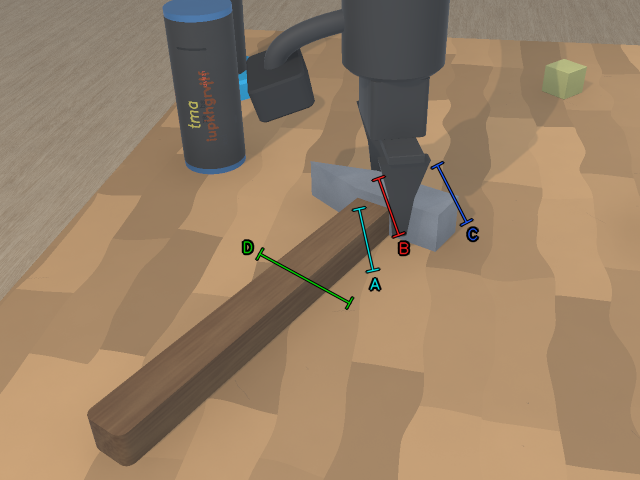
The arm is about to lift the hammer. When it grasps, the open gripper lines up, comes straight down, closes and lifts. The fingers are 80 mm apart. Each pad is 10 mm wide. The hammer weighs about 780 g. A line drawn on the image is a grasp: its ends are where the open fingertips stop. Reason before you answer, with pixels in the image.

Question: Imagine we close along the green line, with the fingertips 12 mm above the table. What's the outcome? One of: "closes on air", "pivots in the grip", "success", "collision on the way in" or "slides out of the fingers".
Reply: Open fingertips: (259, 254) and (349, 303)
Way in: clear.
The fingers overlap it by 11 mm from their tips.
Width at the pads: 28 mm
Once gripped, the pads press on it about 5° from head-on.
Weight: about 780 g
Center of mass: (376, 215), 87 mm horizontally from the middle of where it's gripped
That's more twist than the pads can resist.
Answer: pivots in the grip
